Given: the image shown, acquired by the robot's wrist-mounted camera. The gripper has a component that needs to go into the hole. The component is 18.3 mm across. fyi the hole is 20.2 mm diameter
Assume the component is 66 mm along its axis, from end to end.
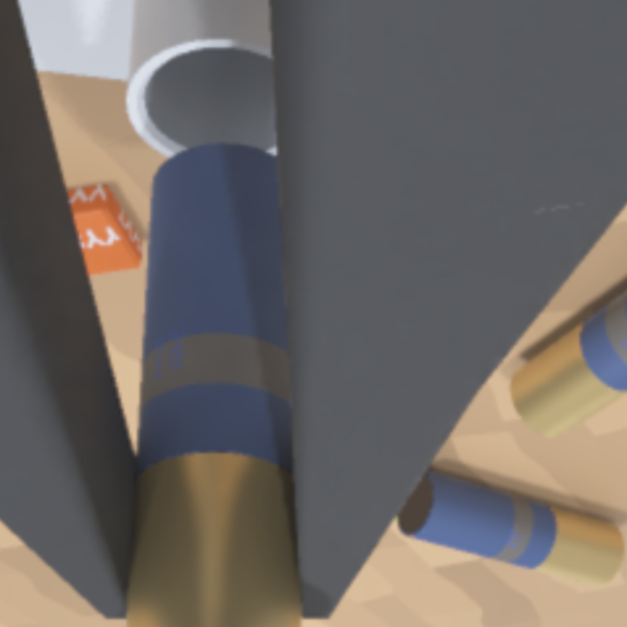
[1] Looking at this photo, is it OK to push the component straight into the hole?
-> Yes. It's lined up and straight, so slide it straight in.
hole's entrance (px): x=225, y=109
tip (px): x=227, y=190
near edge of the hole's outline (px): x=227, y=52
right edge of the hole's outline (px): x=305, y=114
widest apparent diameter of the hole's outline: 162 px
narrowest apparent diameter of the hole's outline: 109 px
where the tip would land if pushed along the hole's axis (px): x=230, y=107
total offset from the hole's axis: 0.9 mm
